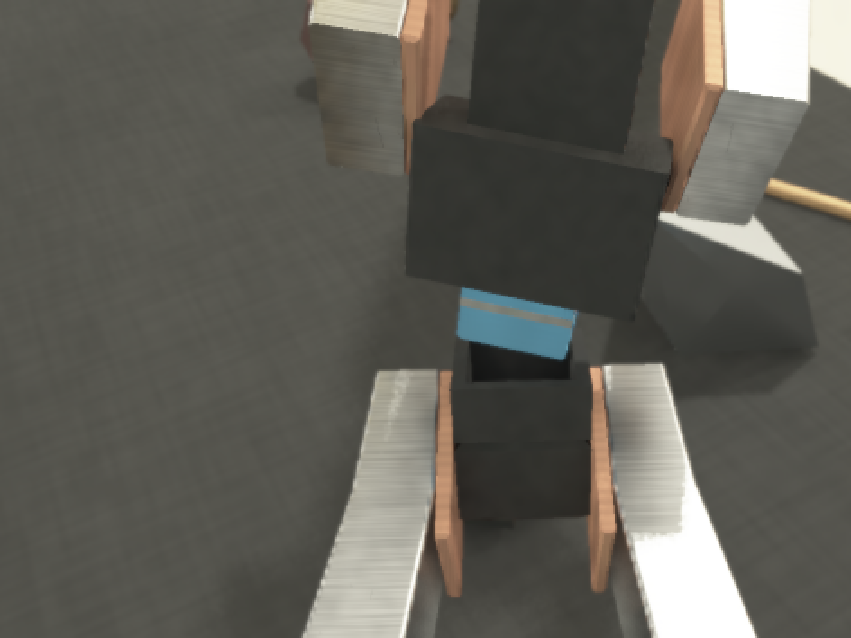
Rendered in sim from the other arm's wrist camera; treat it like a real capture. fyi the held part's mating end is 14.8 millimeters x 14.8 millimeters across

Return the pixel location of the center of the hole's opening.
[520, 356]
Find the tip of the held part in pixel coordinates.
[520, 325]
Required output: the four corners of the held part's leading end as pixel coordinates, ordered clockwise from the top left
[482, 294], [575, 313], [561, 359], [459, 338]
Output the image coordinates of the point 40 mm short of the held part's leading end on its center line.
[566, 17]
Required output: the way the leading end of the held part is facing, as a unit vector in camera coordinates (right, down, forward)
[-0.14, 0.81, 0.57]
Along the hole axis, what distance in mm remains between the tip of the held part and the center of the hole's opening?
7 mm
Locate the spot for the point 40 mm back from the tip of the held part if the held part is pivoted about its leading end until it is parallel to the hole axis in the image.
[511, 9]
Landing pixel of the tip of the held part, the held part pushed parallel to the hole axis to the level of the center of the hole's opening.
[521, 371]
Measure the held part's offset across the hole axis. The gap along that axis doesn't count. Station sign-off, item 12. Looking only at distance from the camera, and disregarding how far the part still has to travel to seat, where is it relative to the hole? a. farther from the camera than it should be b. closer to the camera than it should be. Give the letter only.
b
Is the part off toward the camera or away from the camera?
toward the camera
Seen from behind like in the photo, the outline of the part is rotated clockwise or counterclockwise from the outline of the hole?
clockwise
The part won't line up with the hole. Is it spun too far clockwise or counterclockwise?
It's spun 11° too far clockwise.
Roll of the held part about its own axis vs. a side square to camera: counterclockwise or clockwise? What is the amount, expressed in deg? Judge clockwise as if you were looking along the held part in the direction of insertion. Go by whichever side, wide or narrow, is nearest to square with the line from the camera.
Clockwise, 7°
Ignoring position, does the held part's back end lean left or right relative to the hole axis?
Right
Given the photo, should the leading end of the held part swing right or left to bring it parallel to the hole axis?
Right
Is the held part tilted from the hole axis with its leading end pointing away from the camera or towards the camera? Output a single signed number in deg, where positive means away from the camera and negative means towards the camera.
+5
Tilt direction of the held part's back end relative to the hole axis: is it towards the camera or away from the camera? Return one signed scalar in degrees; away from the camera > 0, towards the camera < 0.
-5
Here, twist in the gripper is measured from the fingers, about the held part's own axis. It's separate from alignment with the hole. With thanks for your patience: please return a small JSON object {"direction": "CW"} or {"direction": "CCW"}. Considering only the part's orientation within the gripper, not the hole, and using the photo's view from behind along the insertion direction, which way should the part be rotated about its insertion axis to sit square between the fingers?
{"direction": "CCW"}
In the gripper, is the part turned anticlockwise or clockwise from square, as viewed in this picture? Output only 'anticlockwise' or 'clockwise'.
clockwise
